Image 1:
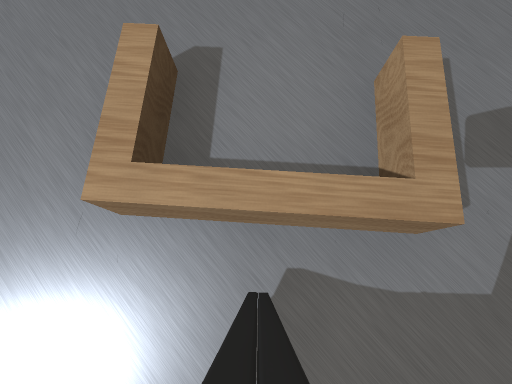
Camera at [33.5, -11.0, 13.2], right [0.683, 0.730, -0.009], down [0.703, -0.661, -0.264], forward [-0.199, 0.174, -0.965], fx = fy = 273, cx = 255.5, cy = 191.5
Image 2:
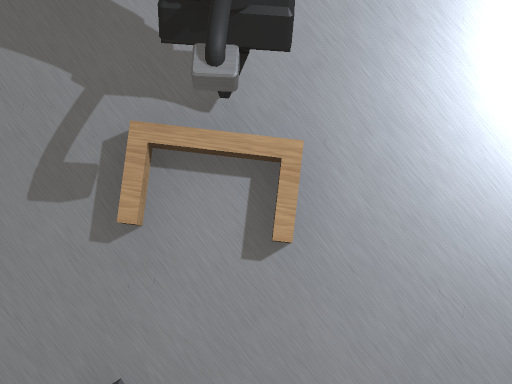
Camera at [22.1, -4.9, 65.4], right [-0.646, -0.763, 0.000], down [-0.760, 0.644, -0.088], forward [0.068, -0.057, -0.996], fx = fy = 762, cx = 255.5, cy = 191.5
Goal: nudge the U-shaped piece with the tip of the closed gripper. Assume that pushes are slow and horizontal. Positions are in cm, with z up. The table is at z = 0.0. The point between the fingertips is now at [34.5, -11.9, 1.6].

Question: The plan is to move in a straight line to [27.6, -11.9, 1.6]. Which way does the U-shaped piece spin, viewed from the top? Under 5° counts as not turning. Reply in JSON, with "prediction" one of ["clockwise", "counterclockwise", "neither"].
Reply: {"prediction": "clockwise"}

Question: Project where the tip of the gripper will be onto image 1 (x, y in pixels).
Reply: [152, 181]
